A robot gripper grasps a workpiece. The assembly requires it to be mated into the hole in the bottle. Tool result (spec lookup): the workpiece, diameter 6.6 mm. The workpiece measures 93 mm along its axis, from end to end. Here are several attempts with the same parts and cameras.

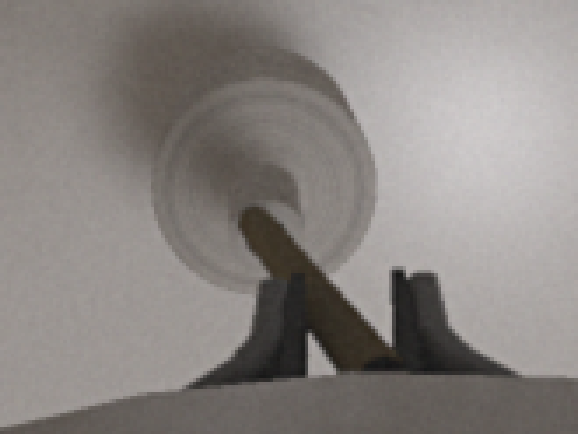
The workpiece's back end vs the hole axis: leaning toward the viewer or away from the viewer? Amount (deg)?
Toward, 5 deg
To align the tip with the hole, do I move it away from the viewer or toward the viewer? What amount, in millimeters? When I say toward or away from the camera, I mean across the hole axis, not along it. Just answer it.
Away, 3.0 mm
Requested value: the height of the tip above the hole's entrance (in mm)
0.7 mm

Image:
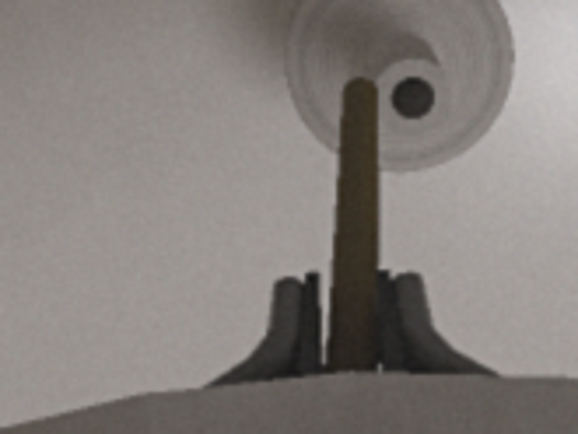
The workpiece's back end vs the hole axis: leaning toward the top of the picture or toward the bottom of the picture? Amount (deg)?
Down, 15 deg
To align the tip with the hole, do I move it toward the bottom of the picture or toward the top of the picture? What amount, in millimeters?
Down, 1.2 mm
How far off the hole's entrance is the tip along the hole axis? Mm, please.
Unclear when looking along the axis: probably 0 to 17 mm. A look from the side would help.

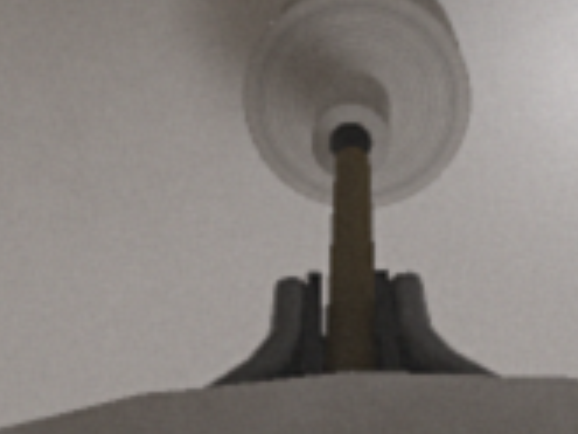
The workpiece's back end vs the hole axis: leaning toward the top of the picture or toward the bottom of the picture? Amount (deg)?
Down, 2 deg
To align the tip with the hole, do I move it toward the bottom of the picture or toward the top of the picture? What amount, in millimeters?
Up, 3.7 mm
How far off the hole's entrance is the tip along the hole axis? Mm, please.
Unclear when looking along the axis: probably 0 to 16 mm. A look from the side would help.

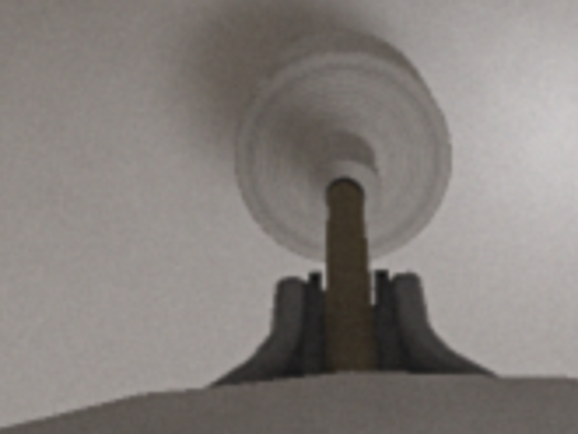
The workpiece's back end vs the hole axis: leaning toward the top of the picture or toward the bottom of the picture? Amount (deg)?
0 deg
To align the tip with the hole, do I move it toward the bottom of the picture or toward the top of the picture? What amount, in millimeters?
Down, 1.8 mm
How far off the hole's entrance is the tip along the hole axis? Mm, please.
Unclear when looking along the axis: probably 2 to 25 mm. A look from the side would help.

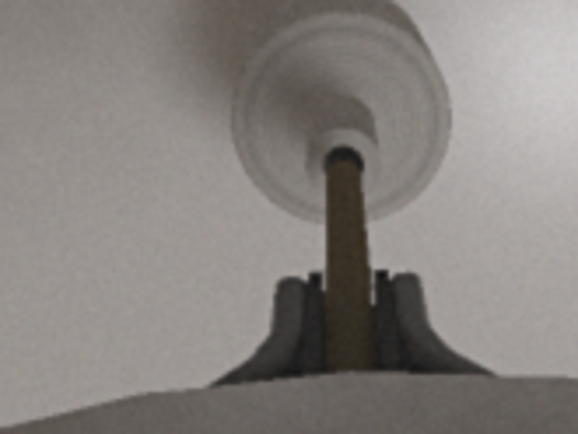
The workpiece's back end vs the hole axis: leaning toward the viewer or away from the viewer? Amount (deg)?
0 deg
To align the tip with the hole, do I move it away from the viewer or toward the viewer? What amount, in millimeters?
0.0 mm
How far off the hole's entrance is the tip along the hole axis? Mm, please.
Unclear from this far: probably 1 to 23 mm. A closer look would settle it.
